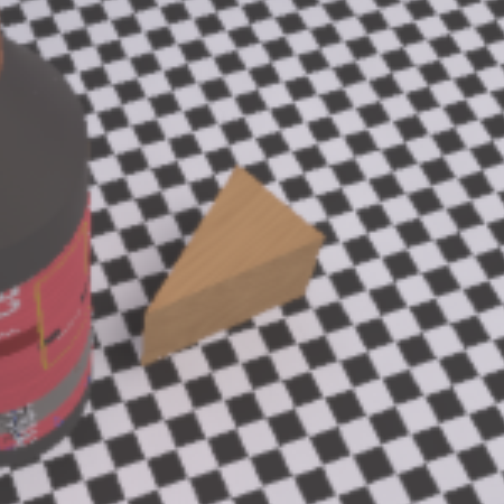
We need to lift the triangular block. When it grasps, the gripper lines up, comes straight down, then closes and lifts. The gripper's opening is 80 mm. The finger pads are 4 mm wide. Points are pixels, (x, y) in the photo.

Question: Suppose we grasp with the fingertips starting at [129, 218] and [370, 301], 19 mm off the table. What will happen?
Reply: It's held firmly, and lifts cleanly.
